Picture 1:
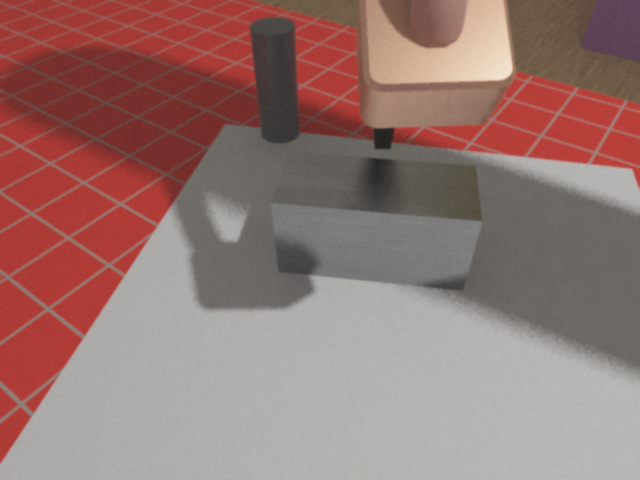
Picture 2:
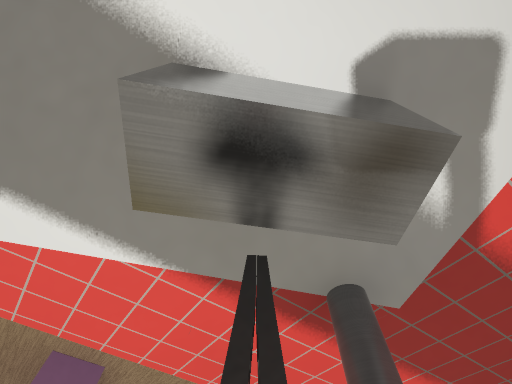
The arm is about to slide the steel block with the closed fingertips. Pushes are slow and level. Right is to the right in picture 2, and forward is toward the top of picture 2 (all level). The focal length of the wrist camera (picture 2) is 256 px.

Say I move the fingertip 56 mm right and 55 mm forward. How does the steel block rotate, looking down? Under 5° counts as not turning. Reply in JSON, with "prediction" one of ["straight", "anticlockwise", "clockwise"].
{"prediction": "anticlockwise"}
